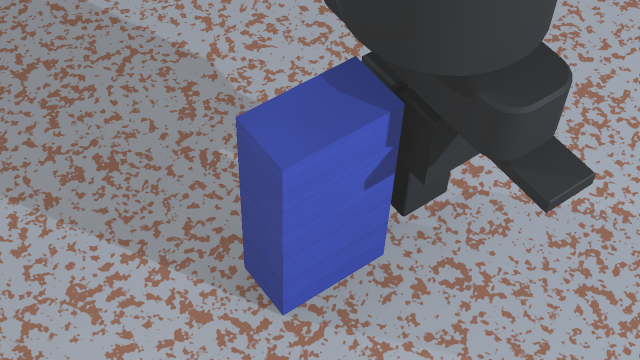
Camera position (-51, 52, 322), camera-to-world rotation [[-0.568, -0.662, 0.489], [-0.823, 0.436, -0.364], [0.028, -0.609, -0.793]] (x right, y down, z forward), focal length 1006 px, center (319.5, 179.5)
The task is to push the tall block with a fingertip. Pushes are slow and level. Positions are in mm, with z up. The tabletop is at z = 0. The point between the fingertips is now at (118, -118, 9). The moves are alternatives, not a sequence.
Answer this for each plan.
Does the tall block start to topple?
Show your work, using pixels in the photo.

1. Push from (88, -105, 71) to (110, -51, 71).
Center of mass: (317, 193)
Path: (453, 155) to (278, 184)
The push is 71 mm up, and the edge of the base is 15 mm past the center of mass.
Tipping takes table friction over about 0.2, and most tables have more.
Answer: Yes

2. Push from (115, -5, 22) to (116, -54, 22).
Center of mass: (317, 193)
Path: (156, 320) to (274, 252)
The push is 22 mm up, and the edge of the base is 23 mm past the center of mass.
Tipping takes table friction over about 1.0, and most tables have less.
Answer: No
